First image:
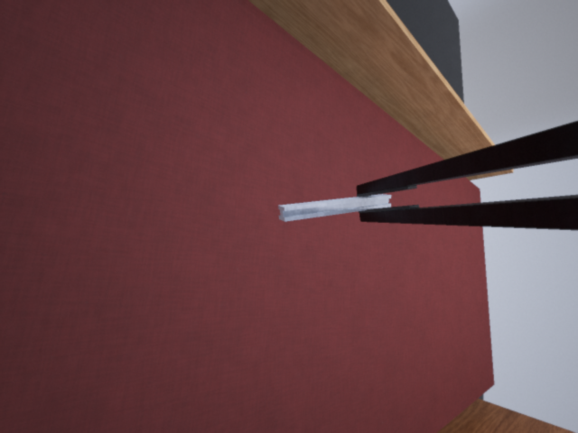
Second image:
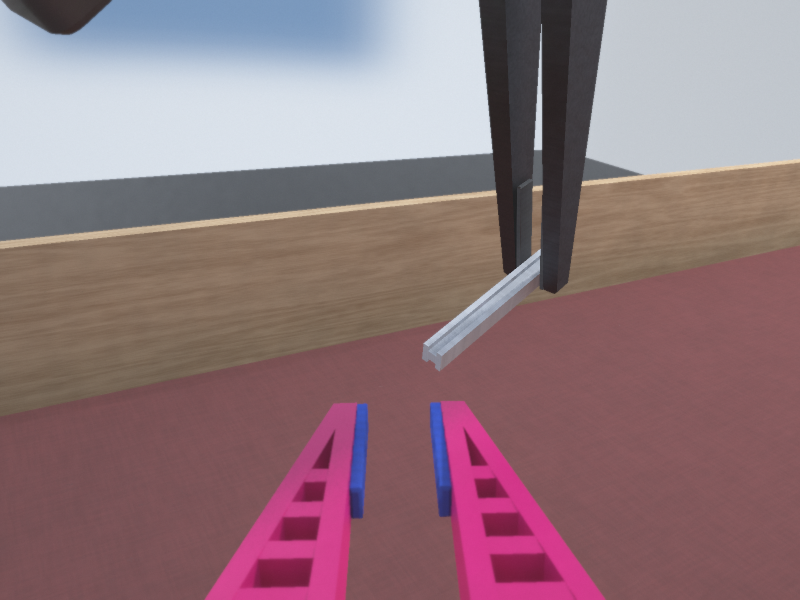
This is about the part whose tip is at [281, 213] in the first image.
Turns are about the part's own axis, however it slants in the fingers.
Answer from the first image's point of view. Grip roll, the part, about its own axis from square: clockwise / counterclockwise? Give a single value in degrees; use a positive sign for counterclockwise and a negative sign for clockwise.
-11
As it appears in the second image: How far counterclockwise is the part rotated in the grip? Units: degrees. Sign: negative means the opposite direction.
-11
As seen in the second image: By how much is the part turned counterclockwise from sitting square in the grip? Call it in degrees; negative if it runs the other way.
-11
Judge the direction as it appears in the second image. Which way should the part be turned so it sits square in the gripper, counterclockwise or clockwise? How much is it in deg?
counterclockwise, 11°
